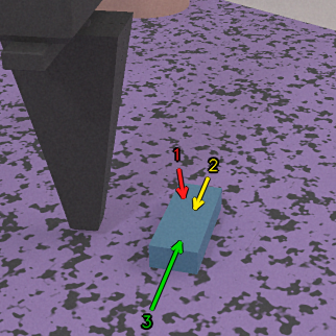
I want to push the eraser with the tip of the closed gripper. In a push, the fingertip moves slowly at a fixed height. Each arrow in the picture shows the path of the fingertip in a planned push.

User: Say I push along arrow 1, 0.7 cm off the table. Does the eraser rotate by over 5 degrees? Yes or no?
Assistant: No
